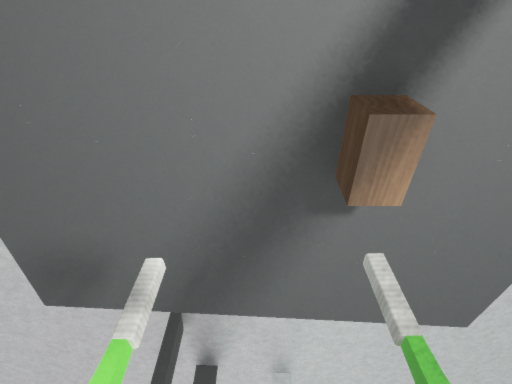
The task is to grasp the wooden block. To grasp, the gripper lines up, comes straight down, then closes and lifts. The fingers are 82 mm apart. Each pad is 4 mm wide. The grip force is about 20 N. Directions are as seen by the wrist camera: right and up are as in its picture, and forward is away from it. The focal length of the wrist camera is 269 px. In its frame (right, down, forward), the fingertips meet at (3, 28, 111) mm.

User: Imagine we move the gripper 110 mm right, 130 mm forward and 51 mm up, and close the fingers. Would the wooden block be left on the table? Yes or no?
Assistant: No
